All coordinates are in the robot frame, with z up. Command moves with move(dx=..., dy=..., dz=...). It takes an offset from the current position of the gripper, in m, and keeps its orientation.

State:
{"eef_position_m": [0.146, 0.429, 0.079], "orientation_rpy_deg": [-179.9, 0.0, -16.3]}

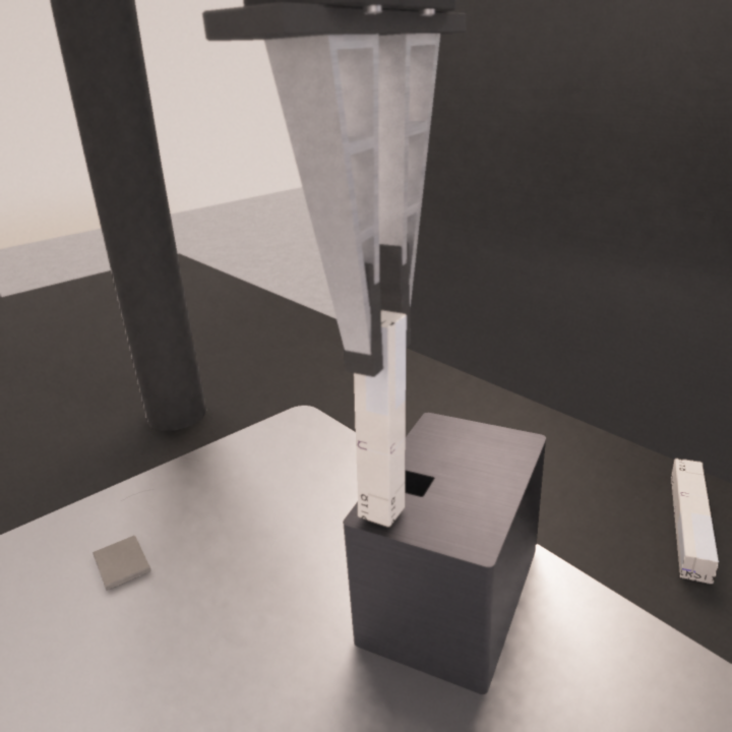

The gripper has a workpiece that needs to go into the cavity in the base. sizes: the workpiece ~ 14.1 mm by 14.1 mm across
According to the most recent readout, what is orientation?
[-179.9, 0.0, -16.3]

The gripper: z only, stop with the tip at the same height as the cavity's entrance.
move(dx=0.000, dy=0.000, dz=-0.002)

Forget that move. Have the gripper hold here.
move(dx=0.000, dy=0.000, dz=0.000)
